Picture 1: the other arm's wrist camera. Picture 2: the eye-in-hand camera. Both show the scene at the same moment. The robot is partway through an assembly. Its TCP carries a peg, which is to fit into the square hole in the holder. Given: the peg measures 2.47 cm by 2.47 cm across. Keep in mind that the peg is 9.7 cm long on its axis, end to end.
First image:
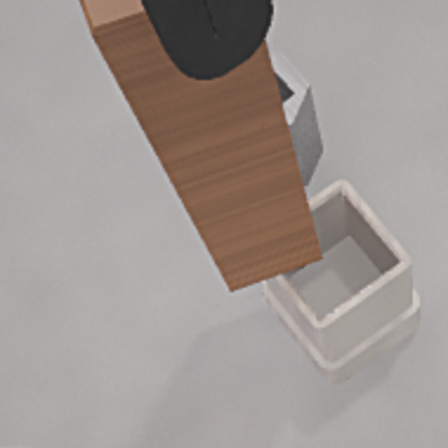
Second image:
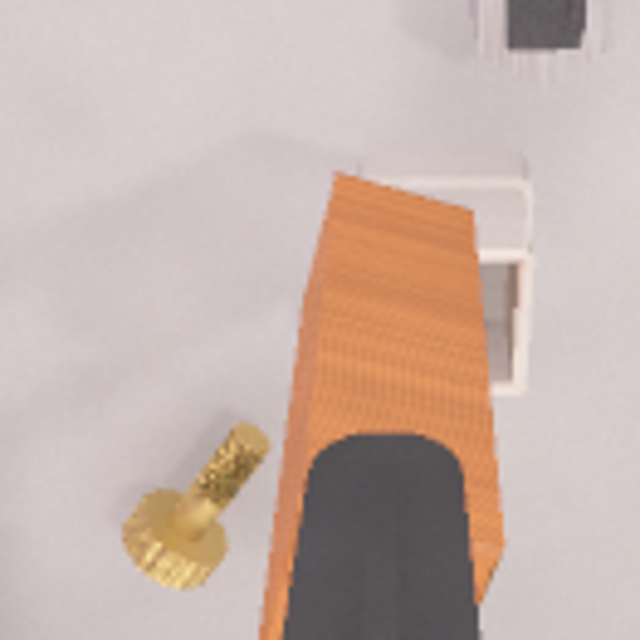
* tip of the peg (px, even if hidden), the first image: [261, 235]
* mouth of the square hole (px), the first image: [330, 252]
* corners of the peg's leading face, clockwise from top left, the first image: [204, 212], [288, 182], [319, 258], [233, 289]
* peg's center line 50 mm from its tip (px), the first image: [216, 121]
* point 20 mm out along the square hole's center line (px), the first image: [321, 214]
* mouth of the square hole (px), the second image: [447, 326]
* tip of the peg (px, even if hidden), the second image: [386, 253]
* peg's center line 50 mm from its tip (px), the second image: [382, 402]
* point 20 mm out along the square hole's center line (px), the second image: [450, 381]
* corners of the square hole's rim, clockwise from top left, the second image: [378, 262], [519, 262], [512, 385], [380, 385]
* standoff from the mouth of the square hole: 0.2 mm
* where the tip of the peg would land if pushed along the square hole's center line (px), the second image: [386, 252]
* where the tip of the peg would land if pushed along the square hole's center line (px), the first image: [261, 235]

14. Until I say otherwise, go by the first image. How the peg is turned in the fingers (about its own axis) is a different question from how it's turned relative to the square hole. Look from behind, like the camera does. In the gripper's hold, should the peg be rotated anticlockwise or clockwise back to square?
It should be rotated anticlockwise by 16 degrees.

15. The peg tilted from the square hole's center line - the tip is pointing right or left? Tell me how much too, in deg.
0 deg

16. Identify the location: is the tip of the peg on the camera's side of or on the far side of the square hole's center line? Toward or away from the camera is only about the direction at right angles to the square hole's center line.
far side

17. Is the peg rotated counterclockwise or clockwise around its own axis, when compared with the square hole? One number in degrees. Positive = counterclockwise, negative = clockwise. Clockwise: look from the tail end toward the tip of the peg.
-16

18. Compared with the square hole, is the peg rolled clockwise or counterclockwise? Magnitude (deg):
clockwise, 16 deg
